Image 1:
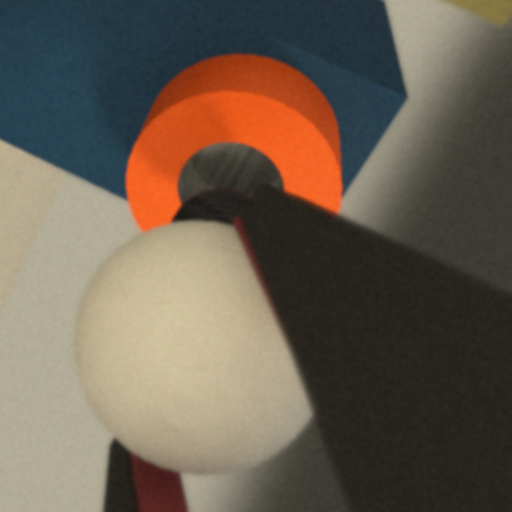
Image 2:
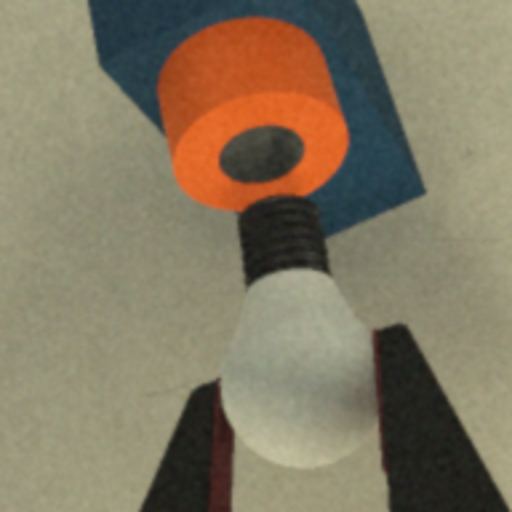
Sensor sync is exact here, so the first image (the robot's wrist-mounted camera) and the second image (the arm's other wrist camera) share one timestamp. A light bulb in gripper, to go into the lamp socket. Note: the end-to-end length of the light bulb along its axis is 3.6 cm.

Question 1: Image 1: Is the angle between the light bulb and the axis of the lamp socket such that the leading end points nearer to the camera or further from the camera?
further

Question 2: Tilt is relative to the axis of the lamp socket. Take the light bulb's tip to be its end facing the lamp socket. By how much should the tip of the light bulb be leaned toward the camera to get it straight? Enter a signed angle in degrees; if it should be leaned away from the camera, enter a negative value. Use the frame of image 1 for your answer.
7°
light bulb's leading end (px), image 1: [222, 236]
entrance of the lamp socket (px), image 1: [230, 190]
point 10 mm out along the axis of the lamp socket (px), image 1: [222, 228]
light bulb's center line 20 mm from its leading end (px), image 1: [204, 316]
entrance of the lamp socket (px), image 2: [261, 155]
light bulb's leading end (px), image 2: [278, 216]
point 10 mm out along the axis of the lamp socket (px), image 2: [276, 209]
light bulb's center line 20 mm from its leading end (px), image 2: [298, 345]
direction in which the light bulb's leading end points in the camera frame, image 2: [-0.17, -0.88, 0.44]
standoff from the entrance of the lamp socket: 11.4 mm
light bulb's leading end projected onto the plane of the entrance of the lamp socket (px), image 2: [262, 154]
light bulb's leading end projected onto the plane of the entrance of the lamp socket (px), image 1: [231, 192]

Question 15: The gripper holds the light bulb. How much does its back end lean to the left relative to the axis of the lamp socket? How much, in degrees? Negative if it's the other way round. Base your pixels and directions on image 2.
5

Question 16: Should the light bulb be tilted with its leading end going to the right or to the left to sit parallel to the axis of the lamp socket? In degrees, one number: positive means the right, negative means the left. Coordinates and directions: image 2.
-5
